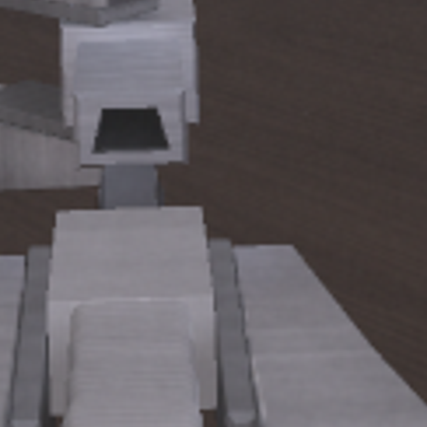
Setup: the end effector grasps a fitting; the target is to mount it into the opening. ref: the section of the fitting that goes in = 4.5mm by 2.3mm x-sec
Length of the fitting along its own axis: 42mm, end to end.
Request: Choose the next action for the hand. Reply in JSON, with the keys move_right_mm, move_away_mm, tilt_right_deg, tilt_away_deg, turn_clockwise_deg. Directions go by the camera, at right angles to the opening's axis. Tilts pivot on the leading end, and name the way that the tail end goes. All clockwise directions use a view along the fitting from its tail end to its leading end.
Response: {"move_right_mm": 0.1, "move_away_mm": -0.2, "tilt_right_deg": 0, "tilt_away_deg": 0, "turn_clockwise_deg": 0}
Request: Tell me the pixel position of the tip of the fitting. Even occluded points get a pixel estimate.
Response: [129, 179]
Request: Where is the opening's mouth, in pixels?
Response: [130, 130]
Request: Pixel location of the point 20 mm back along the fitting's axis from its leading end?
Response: [131, 305]
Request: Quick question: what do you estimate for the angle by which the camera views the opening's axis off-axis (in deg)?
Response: 17.5
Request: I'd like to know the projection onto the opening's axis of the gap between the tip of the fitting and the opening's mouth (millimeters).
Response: 9.8
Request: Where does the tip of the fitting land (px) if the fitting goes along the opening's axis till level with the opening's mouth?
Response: [129, 133]
